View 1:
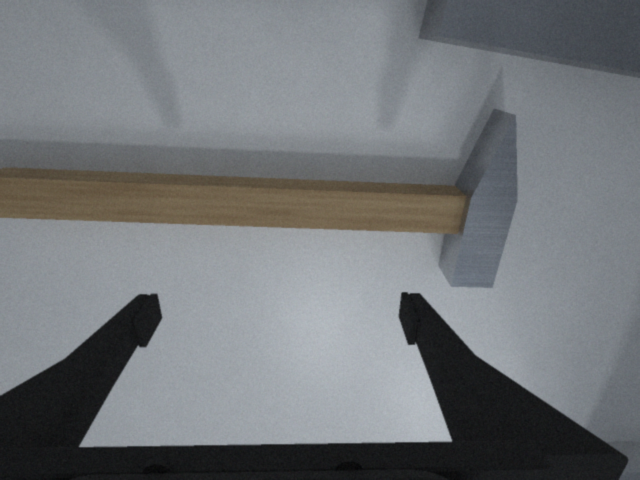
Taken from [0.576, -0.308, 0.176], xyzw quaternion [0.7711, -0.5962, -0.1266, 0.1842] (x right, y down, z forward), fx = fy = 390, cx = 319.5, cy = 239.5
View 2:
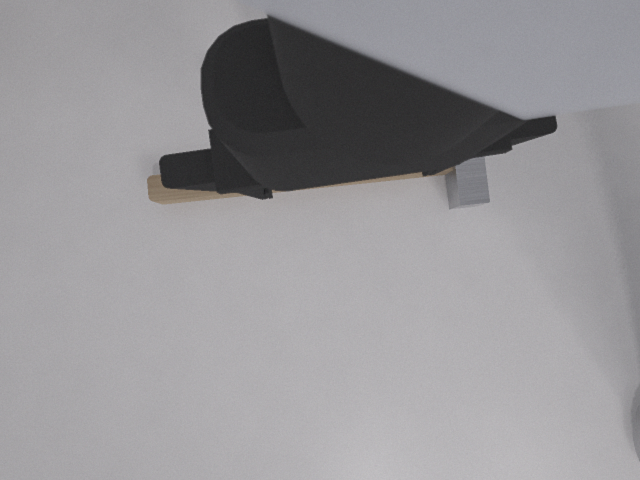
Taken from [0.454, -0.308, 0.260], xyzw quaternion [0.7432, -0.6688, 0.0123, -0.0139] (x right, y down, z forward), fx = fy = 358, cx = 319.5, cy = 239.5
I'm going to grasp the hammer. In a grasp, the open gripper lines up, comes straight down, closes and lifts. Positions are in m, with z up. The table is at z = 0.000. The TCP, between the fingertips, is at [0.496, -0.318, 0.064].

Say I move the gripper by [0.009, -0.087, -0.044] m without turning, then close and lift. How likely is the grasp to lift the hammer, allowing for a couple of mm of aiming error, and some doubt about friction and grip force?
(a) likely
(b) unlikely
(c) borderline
c

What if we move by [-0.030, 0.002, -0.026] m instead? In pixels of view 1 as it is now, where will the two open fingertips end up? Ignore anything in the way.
[169, 324] and [359, 323]

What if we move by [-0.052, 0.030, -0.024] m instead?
[101, 354] and [287, 352]

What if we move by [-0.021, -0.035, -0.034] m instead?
[260, 313] and [440, 312]

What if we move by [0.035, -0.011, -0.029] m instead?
[223, 192] and [441, 192]

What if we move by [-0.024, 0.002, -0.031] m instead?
[175, 307] and [362, 306]

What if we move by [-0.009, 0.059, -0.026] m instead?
[29, 256] and [240, 256]

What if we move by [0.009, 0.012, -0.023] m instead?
[151, 245] and [366, 245]
